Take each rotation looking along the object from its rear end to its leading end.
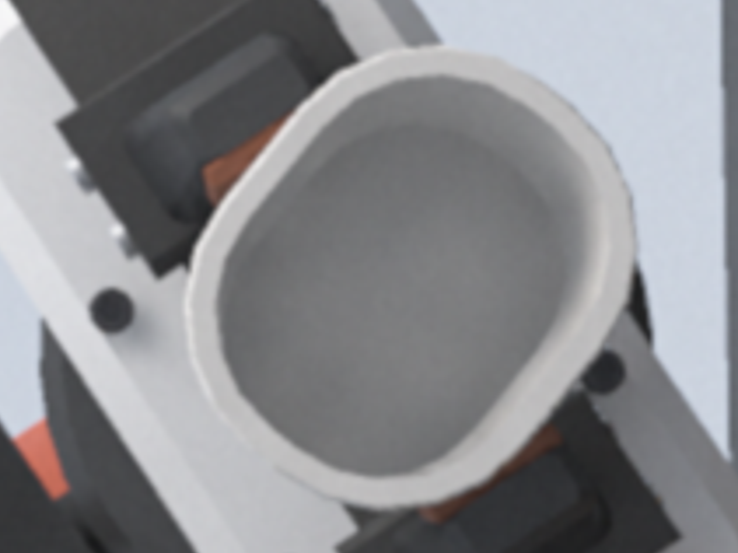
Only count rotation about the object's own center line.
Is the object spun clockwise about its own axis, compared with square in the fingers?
Yes

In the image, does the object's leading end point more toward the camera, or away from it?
Toward

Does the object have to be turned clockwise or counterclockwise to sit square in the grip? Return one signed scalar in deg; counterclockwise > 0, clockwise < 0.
17
